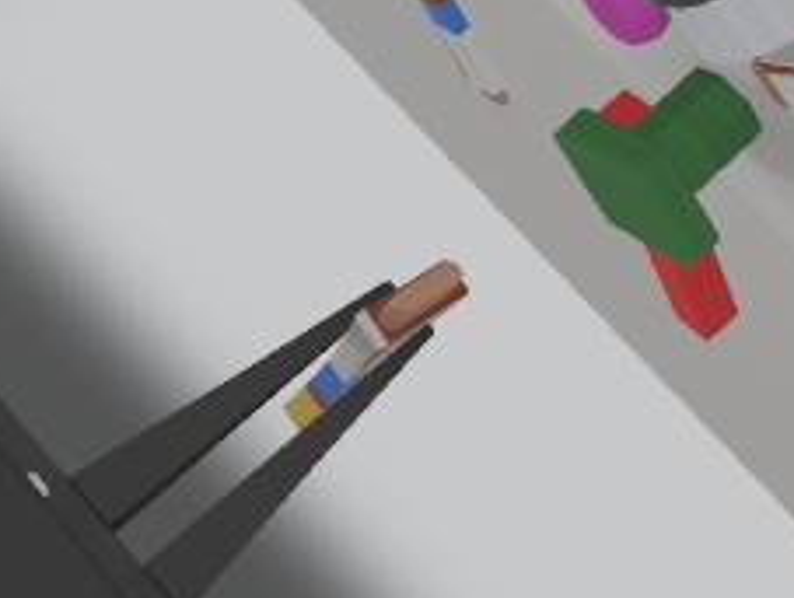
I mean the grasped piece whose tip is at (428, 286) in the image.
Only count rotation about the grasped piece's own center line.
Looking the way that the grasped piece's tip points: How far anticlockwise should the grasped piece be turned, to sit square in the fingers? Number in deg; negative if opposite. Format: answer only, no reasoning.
-8
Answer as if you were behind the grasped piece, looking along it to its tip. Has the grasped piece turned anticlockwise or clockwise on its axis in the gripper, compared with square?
Anticlockwise
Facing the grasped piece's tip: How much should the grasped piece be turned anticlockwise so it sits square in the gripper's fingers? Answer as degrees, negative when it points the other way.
8
